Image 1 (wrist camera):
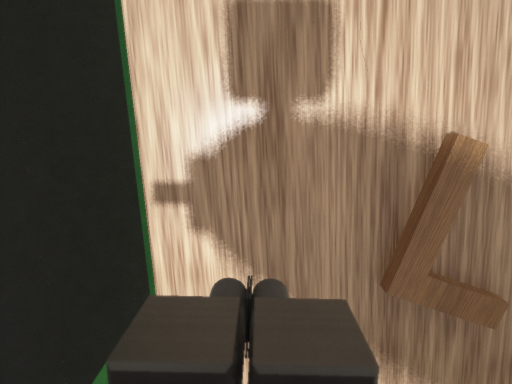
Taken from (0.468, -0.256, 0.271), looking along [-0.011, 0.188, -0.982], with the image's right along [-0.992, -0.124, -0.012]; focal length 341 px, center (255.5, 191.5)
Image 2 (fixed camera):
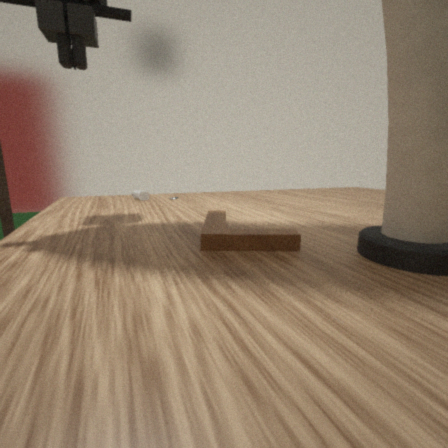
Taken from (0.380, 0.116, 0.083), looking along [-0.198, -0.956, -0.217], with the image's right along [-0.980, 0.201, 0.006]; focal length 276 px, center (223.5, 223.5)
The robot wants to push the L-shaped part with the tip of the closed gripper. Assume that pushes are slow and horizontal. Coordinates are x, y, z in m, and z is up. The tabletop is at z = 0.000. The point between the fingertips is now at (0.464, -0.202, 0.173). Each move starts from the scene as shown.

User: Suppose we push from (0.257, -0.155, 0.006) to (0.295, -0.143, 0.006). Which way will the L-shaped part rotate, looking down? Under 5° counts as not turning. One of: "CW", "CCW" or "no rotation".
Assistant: CW

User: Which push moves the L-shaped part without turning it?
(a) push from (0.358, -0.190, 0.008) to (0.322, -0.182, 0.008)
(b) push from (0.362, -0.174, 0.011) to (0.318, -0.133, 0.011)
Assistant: (a)

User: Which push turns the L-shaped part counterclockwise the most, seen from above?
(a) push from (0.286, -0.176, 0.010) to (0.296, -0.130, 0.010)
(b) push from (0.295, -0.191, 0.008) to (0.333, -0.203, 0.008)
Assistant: (b)

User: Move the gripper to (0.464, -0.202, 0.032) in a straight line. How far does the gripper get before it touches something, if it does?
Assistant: All the way

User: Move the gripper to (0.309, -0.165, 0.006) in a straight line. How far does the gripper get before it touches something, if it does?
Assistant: About 0.216 m

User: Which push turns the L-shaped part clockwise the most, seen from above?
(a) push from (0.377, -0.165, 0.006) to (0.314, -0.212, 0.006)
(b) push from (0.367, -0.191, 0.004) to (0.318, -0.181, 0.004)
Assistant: (a)

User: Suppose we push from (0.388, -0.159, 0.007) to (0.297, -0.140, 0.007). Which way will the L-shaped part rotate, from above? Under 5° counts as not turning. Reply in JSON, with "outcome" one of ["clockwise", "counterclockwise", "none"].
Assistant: {"outcome": "counterclockwise"}

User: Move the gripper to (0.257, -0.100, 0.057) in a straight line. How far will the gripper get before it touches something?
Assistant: All the way

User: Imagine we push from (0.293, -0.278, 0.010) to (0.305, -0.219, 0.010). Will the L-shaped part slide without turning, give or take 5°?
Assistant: Yes.
